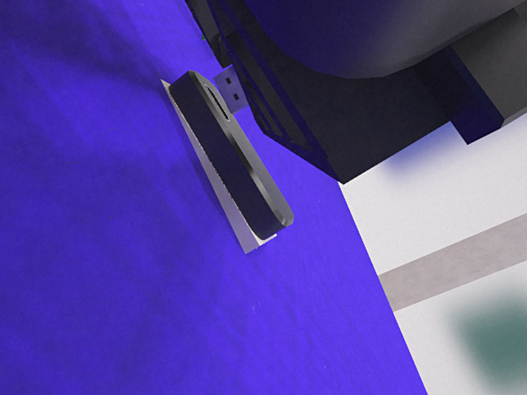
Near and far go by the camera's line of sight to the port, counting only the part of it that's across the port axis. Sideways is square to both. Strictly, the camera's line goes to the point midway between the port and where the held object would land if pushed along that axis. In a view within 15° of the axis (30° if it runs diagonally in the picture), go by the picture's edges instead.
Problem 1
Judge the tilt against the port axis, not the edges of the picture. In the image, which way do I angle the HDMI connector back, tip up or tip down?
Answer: Tip down

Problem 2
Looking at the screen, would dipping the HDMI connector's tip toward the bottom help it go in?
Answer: Yes

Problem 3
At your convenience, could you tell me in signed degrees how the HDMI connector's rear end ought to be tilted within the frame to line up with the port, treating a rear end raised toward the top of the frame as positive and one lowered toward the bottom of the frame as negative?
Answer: +5°
